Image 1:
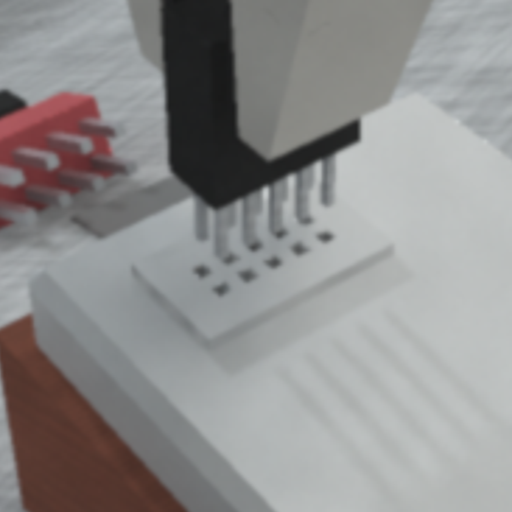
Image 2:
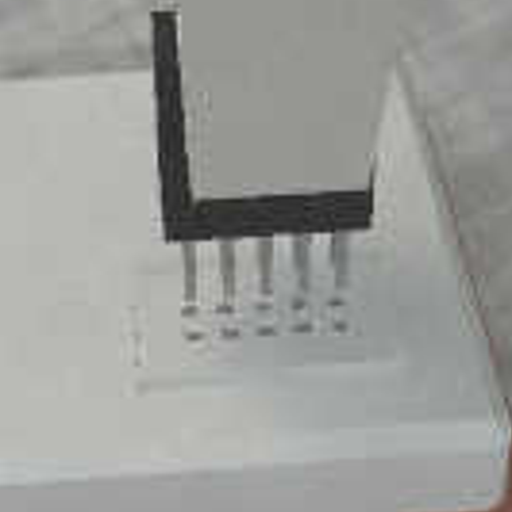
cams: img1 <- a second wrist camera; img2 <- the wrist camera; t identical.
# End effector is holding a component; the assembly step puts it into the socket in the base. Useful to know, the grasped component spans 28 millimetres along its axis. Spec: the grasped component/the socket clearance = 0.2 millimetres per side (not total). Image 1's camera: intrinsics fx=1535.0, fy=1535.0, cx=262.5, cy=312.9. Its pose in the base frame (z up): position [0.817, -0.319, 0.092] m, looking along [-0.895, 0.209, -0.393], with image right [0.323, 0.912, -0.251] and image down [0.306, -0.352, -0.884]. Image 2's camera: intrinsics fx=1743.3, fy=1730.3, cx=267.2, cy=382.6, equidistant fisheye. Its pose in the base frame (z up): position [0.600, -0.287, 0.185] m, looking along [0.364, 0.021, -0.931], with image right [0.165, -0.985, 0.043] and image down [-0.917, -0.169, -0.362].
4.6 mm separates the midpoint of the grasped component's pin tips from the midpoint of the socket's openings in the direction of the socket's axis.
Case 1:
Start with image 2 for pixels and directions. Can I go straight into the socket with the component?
Yes. It's lined up and straight, so push it straight in.
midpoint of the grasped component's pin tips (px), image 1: (265, 220)
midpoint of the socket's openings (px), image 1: (264, 253)
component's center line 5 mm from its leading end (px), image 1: (265, 184)
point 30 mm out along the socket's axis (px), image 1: (264, 17)
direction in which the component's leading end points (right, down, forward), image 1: [0.00, 0.72, 0.70]
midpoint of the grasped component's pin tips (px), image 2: (264, 280)
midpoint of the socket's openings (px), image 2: (265, 316)
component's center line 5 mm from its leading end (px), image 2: (264, 239)
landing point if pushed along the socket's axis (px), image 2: (264, 316)
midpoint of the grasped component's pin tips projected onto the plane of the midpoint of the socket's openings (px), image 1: (265, 252)
